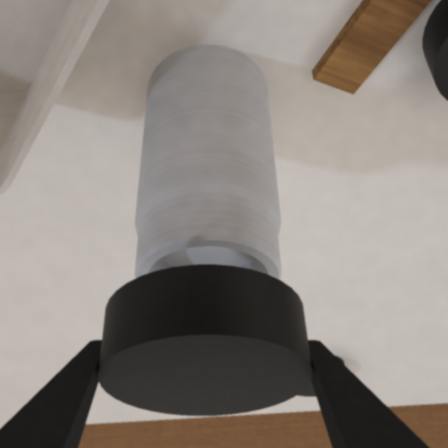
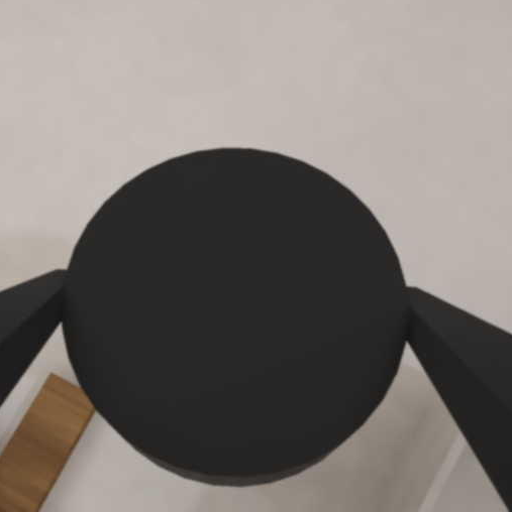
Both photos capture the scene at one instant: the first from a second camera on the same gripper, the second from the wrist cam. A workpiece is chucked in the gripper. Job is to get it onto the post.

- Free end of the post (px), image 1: (208, 279)
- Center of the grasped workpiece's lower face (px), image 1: (204, 316)
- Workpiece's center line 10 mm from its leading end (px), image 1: (205, 348)
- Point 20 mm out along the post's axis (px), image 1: (208, 331)
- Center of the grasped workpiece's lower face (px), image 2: (232, 327)
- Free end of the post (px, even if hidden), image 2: (229, 272)
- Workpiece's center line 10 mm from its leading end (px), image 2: (232, 311)
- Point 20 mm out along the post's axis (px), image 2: (230, 237)
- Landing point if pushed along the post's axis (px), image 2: (230, 361)
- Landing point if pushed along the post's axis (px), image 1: (204, 245)

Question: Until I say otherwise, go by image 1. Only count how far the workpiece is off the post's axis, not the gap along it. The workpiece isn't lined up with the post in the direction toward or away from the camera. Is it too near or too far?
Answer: Too near

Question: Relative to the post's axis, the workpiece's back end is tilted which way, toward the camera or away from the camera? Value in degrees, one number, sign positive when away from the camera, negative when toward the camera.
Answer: -1
